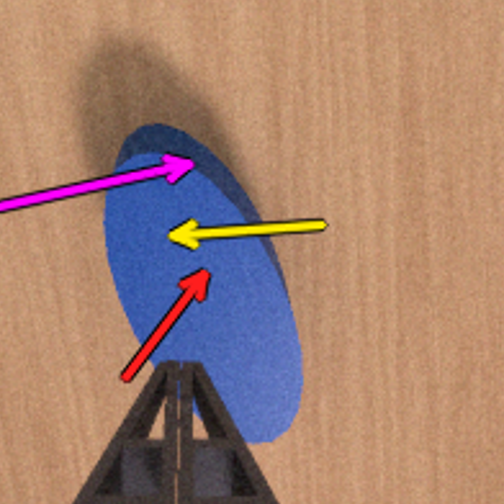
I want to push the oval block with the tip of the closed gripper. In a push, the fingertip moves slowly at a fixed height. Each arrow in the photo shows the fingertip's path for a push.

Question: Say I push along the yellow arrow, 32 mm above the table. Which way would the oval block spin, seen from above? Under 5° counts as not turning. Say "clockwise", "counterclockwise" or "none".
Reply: counterclockwise
